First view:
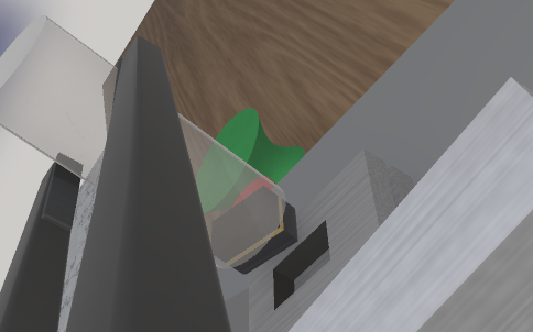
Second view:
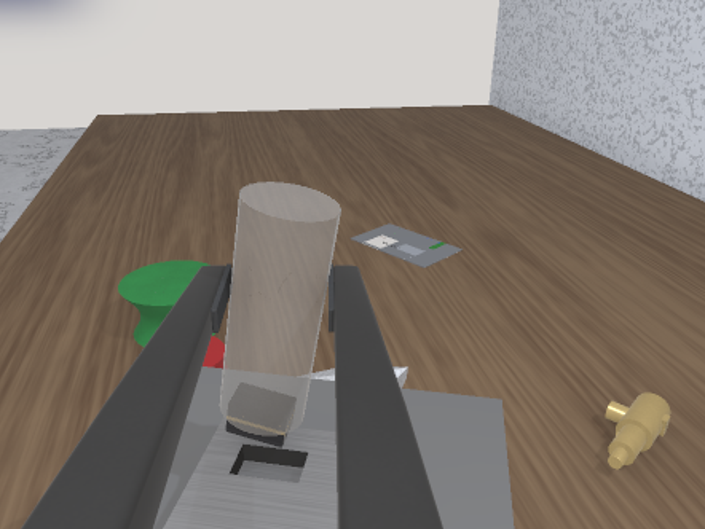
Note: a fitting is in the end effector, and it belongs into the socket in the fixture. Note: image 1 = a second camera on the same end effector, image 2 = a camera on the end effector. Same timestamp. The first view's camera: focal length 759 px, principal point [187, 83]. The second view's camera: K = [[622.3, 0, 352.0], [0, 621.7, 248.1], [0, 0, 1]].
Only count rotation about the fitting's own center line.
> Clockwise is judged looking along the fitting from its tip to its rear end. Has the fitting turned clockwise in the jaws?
No

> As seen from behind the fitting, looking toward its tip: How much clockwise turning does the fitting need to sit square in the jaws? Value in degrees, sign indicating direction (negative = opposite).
-14

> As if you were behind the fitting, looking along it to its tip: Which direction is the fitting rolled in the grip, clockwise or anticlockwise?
Clockwise

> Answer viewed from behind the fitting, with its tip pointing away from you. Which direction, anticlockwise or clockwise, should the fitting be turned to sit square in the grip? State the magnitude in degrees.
Anticlockwise, 14°
